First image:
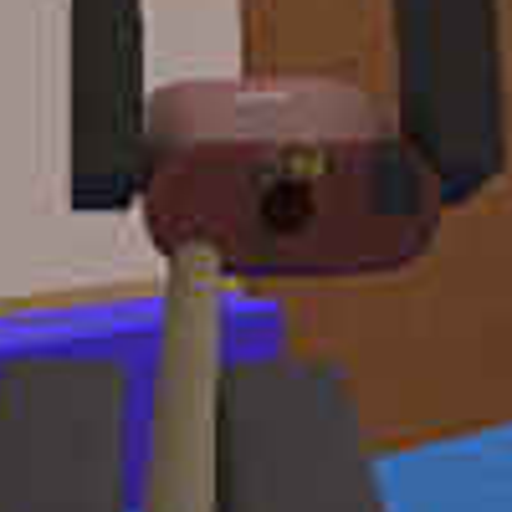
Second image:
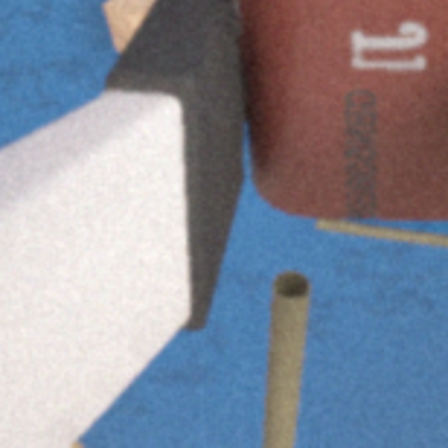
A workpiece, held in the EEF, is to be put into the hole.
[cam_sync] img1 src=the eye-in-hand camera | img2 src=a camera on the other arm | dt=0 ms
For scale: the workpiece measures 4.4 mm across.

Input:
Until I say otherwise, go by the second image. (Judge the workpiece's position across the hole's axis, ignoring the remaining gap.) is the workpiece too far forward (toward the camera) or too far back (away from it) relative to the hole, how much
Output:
too far back, 1 mm
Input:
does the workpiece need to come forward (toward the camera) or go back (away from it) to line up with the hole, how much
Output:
forward, 1 mm
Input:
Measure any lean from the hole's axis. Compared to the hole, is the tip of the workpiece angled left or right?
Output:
Right.
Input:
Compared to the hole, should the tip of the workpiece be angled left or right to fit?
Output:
Left.
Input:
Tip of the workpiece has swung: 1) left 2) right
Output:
2
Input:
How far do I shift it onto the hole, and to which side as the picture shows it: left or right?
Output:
10 mm to the right
